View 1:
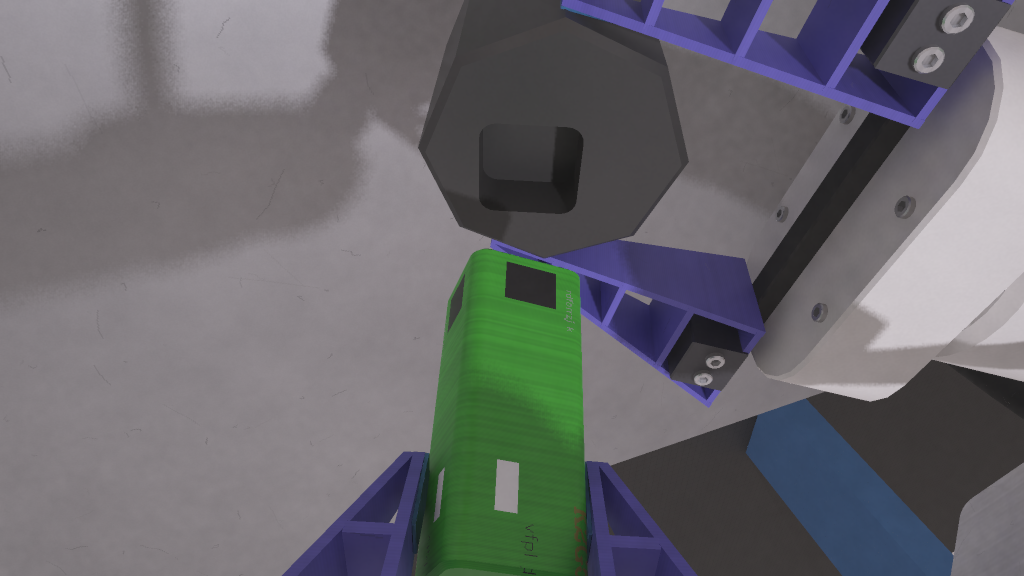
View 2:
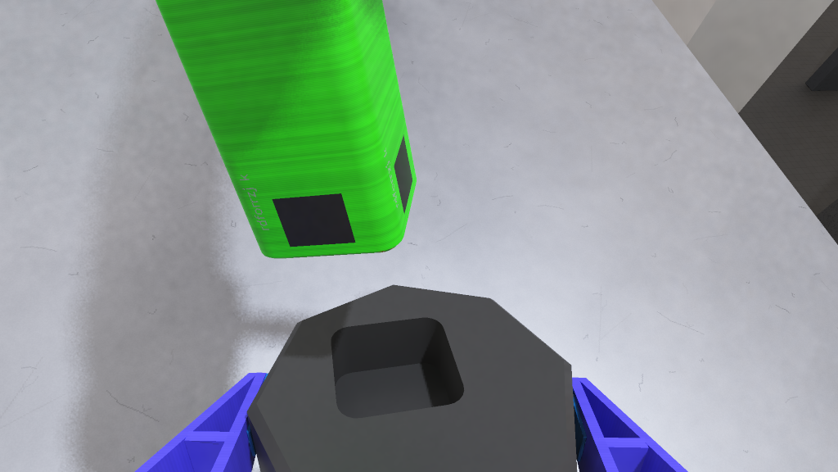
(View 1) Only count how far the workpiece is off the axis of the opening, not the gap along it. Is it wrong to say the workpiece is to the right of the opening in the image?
Yes
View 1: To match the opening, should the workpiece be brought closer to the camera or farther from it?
Closer
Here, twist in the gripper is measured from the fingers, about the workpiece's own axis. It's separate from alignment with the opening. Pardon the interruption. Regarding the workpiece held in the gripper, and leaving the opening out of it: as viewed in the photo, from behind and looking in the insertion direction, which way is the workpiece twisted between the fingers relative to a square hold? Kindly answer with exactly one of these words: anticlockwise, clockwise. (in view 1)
clockwise
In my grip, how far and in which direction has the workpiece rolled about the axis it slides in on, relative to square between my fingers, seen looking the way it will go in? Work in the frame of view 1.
18.3° clockwise
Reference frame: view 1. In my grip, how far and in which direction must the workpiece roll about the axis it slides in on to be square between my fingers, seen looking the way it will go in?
18.3° counterclockwise
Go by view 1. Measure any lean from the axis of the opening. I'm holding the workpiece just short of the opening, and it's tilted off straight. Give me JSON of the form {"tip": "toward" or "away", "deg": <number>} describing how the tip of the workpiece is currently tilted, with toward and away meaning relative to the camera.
{"tip": "toward", "deg": 10.8}
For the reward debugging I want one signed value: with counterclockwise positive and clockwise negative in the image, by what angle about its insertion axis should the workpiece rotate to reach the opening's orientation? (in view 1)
18.3°
